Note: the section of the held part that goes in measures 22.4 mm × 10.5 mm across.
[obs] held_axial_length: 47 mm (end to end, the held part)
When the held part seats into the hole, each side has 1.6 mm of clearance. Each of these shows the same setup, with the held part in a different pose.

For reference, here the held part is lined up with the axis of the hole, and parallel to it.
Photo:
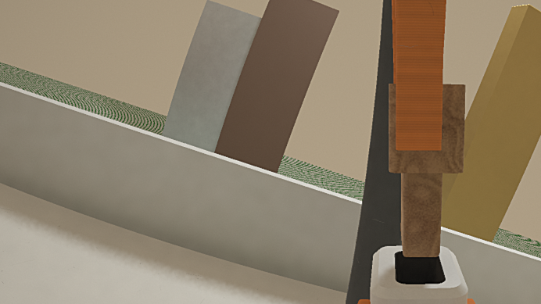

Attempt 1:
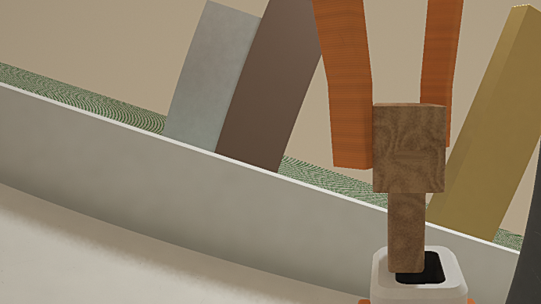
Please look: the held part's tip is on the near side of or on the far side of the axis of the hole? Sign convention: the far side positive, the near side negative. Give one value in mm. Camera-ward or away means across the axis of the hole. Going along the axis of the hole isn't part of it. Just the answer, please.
1.6
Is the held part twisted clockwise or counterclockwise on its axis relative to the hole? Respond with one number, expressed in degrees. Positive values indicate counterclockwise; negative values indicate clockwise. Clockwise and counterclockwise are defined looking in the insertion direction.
0
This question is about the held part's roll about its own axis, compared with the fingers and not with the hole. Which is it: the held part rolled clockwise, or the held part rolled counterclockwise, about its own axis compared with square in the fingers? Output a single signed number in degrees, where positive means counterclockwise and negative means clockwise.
31
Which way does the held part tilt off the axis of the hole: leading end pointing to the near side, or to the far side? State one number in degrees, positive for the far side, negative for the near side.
-1
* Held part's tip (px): (404, 259)
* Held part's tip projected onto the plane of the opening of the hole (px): (404, 263)

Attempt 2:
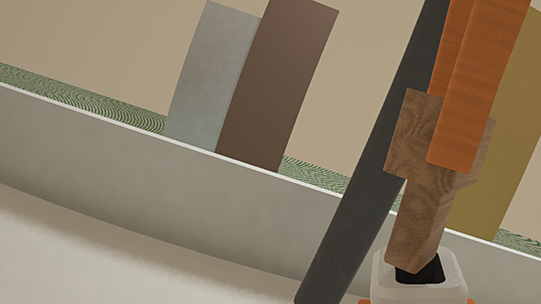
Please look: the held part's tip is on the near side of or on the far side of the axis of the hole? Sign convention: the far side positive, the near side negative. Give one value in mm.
-2.3
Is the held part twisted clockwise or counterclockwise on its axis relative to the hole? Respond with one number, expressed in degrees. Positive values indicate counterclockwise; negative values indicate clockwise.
-22
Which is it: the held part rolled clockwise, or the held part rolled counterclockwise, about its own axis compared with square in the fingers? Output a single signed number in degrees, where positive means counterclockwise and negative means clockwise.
-22
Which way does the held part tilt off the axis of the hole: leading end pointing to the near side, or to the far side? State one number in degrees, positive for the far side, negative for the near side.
-3
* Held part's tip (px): (410, 259)
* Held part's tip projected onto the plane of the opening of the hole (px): (409, 268)

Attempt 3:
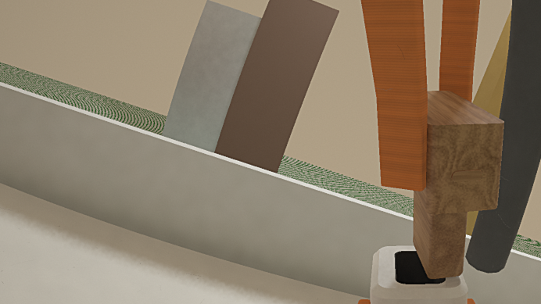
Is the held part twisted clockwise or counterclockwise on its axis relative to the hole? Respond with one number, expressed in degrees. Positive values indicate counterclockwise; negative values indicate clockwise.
9
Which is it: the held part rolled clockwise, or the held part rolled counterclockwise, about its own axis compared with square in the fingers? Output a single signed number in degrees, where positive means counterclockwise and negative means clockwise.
31
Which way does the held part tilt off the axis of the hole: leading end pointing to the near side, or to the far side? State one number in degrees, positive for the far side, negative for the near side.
9
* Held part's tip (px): (436, 258)
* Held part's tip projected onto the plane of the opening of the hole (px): (436, 266)

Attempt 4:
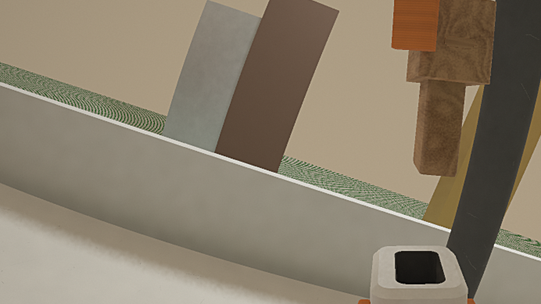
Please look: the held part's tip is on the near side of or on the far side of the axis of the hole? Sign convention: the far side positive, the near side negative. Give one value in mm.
4.4
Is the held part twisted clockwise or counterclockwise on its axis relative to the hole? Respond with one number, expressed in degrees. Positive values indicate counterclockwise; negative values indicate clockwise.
2
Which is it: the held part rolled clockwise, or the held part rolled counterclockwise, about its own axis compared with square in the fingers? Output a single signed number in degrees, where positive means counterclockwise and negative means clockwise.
20
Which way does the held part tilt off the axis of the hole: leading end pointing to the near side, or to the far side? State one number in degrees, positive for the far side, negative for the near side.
-2
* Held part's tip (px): (433, 169)
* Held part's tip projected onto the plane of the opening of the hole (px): (430, 260)

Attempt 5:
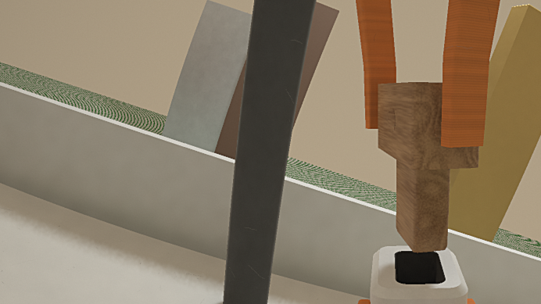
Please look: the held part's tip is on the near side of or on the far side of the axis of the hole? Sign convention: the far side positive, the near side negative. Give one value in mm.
3.1
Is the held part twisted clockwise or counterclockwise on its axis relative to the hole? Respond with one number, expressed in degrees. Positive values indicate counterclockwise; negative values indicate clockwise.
13
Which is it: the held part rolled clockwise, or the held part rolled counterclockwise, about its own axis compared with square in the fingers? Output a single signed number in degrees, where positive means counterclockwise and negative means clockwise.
-11
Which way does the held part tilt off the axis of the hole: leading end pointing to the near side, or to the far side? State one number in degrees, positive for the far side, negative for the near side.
0
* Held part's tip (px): (420, 239)
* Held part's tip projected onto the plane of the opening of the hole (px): (419, 262)

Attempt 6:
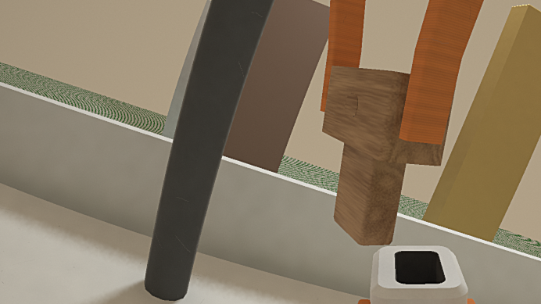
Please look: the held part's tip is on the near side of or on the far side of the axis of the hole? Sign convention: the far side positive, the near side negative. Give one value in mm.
0.0
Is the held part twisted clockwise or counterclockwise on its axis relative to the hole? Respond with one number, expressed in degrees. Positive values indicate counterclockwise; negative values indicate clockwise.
27
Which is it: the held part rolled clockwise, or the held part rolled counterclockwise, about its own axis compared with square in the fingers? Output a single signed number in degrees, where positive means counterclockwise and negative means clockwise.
-3
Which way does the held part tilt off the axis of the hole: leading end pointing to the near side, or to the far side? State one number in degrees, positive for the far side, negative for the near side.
0
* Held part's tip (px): (360, 231)
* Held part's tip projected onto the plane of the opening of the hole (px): (361, 265)

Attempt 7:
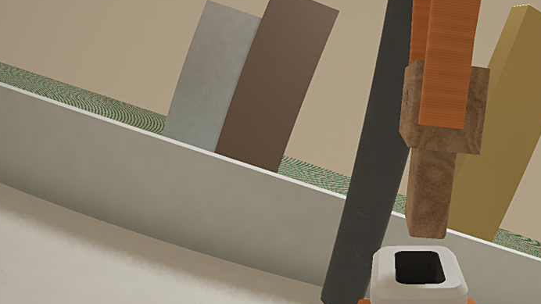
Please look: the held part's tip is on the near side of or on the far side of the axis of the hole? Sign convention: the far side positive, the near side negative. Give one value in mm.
1.4
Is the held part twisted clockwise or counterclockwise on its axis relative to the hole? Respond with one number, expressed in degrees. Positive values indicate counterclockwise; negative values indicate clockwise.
2
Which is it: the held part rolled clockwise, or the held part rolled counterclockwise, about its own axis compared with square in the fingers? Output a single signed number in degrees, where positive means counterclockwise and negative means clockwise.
0
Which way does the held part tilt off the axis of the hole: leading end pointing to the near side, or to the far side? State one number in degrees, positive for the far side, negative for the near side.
-1
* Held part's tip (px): (423, 226)
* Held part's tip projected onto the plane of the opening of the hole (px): (422, 264)
